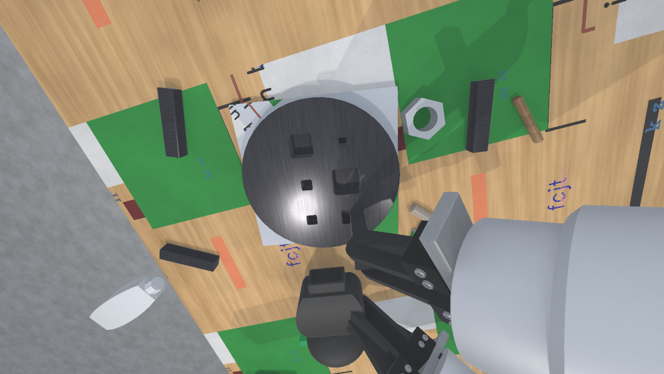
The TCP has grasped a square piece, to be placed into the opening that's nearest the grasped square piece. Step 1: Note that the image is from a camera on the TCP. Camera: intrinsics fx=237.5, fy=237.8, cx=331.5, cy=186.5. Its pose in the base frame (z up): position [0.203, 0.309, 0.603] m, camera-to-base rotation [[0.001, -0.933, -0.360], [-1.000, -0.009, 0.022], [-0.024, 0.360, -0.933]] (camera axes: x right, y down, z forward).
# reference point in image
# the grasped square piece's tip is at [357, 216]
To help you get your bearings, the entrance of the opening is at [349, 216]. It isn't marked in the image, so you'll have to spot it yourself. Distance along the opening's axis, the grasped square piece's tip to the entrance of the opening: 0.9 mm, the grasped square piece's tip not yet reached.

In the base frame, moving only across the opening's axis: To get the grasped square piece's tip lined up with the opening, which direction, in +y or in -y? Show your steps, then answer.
Move right ≈ -6.4 mm, along [0.14, -0.99, 0.00]
Move away from the camera ≈ 0.4 mm, along [-0.99, -0.14, 0.00]
y: -6.4 × -0.99 + 0.4 × -0.14 = 6.3 mm
Final answer: +y
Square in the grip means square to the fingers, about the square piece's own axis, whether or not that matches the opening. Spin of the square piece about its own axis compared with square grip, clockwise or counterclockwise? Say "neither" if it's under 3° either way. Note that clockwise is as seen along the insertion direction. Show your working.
Across its tip, its midline runs from [349, 216] to [364, 215]
Square in the fingers, that would run from [350, 219] to [363, 212]
So it's rolled about 27° clockwise
Final answer: Clockwise
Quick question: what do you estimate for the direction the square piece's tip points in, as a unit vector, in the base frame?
[0.13, 0.02, -0.99]
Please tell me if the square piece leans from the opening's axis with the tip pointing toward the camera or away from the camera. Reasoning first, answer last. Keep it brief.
Tip at [357, 216]
10 mm back along its center line: [358, 223]
If it were straight, that would be at [358, 222]
The difference has a component of 1.5 px away from the camera
At about 1.17 px/mm, that's 1.5 / 1.17 = 1.3 mm
Its tail end leans asin(1.3 / 10) = 7° that way, so its tip points toward the camera
Final answer: Toward
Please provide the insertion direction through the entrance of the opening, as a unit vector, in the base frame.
[0.00, 0.00, -1.00]
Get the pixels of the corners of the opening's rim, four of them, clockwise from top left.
[340, 210], [356, 209], [357, 223], [342, 224]
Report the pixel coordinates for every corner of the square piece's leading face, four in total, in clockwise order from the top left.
[349, 210], [364, 209], [364, 221], [350, 222]
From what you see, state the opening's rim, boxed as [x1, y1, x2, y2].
[340, 209, 357, 224]
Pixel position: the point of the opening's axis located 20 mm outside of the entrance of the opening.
[350, 230]
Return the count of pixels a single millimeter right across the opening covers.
1.3
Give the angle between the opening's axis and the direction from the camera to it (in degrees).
28
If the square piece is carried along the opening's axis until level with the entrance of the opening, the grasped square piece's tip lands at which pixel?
[357, 215]
